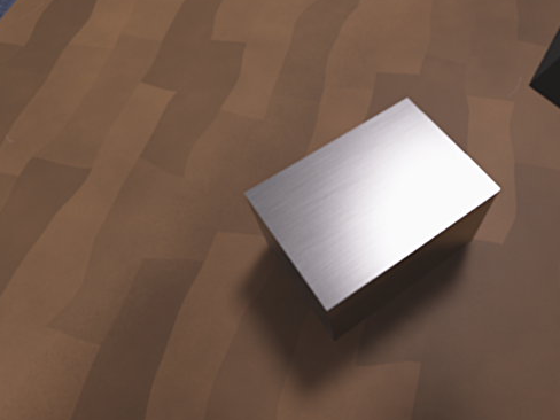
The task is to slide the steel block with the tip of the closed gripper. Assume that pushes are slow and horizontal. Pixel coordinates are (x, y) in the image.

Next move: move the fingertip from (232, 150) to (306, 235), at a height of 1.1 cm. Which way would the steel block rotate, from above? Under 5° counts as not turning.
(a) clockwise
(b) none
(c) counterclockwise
c
